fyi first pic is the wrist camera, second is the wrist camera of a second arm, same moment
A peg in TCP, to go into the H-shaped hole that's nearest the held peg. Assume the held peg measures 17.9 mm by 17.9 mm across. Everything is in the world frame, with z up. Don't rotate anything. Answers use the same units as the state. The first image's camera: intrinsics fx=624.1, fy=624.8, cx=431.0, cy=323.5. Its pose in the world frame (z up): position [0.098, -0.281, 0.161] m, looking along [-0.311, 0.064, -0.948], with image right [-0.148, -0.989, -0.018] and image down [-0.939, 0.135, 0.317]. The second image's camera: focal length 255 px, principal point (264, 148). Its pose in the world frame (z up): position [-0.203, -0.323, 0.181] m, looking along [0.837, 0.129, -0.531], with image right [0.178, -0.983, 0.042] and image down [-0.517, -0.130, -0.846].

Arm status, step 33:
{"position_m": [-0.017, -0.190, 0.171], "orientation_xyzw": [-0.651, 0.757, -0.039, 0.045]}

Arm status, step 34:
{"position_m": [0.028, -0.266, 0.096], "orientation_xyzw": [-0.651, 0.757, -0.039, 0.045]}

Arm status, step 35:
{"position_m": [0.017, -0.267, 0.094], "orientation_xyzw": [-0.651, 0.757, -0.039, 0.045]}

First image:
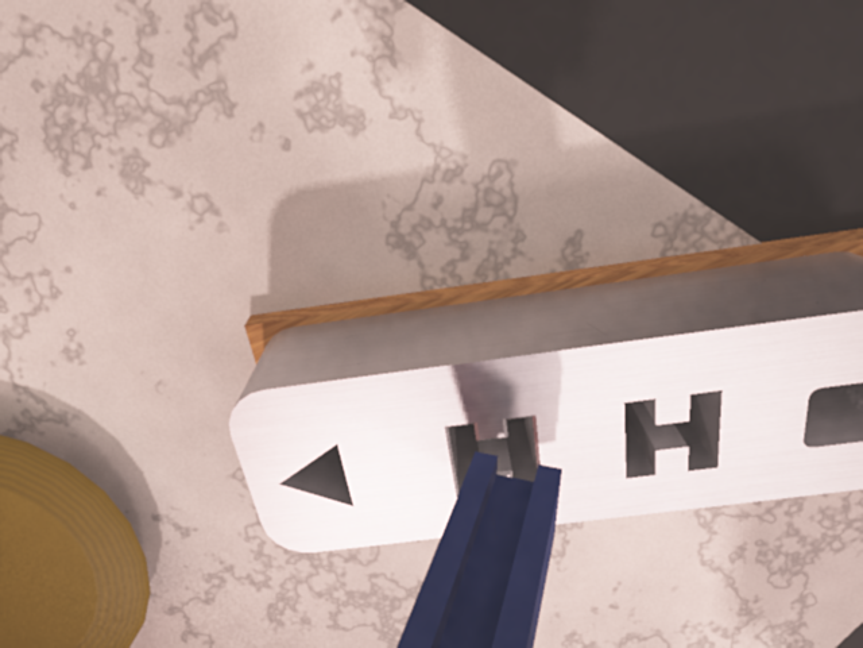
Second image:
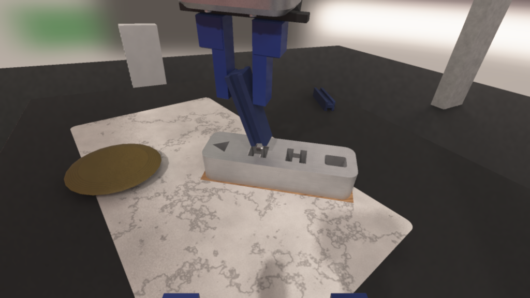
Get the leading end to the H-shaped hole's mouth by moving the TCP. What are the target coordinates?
[0.018, -0.263, 0.082]
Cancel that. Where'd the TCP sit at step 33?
[-0.017, -0.190, 0.171]
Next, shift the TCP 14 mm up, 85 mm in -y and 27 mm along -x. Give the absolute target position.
[-0.010, -0.352, 0.108]
